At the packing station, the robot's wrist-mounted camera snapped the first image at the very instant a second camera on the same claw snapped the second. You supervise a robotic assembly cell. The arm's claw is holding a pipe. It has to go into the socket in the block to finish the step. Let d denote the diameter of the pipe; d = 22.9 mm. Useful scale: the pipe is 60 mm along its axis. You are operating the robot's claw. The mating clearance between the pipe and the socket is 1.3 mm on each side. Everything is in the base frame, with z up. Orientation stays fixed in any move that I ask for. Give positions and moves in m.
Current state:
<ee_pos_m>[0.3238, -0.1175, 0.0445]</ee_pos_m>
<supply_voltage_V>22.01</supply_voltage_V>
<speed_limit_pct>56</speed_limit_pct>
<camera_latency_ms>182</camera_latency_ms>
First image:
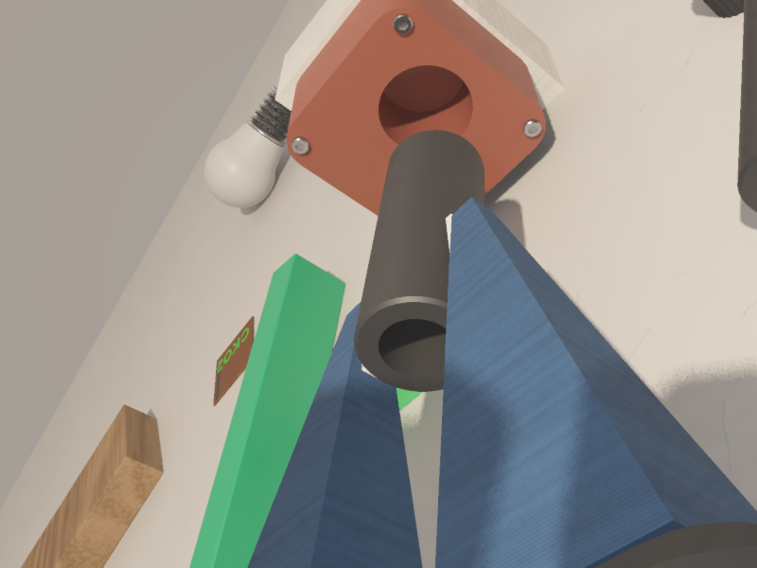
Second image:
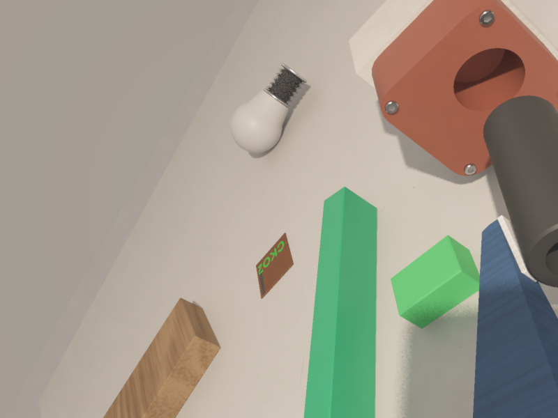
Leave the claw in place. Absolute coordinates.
[0.3238, -0.1175, 0.0445]
